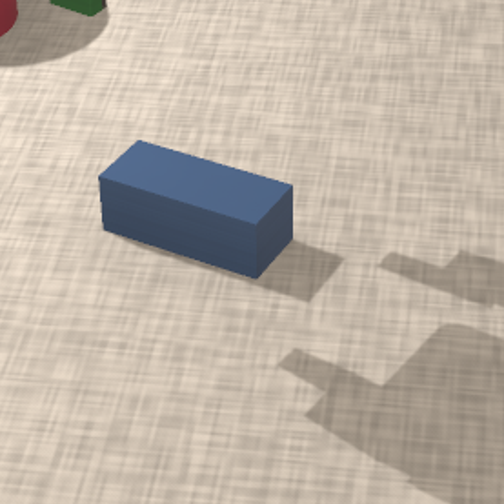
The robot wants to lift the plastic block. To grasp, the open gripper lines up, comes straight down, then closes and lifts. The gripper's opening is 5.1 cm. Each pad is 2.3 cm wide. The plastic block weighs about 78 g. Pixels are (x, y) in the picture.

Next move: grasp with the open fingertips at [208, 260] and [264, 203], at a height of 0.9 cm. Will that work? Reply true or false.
true
